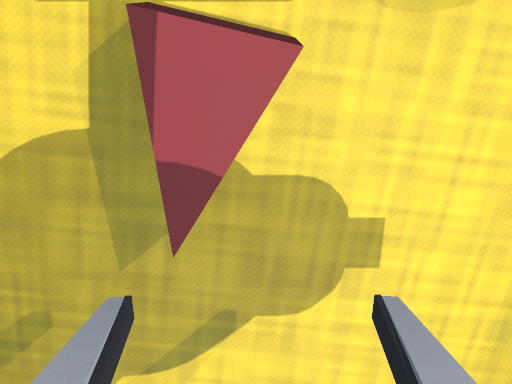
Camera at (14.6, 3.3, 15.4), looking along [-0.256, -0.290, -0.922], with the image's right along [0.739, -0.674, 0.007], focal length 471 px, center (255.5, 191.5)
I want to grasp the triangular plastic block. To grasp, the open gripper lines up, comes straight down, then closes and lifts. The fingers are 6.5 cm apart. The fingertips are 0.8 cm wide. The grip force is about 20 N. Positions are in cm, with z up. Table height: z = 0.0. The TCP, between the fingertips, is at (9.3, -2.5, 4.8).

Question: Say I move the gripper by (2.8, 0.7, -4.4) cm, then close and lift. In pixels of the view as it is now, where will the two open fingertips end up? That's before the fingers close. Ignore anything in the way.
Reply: (203, 169) and (395, 169)

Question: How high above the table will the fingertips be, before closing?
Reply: 0.5 cm

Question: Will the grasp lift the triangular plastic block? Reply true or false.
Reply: false

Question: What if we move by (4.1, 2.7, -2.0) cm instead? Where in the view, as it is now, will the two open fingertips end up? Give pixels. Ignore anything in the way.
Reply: (177, 117) and (416, 117)

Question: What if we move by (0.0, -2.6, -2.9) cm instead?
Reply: (210, 302) and (399, 301)

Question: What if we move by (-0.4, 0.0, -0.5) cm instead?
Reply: (128, 303) and (357, 302)

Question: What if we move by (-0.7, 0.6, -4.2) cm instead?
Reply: (134, 235) and (317, 234)

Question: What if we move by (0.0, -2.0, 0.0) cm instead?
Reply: (185, 348) and (414, 347)
